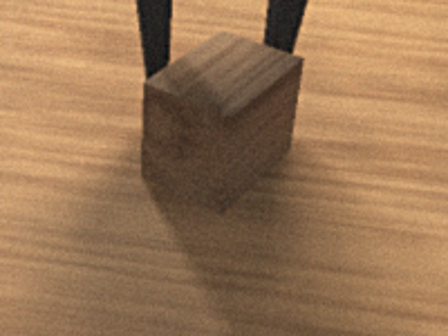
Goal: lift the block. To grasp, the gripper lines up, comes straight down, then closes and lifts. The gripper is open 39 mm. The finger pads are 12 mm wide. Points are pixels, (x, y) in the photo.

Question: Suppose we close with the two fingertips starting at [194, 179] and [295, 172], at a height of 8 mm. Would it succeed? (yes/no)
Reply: no
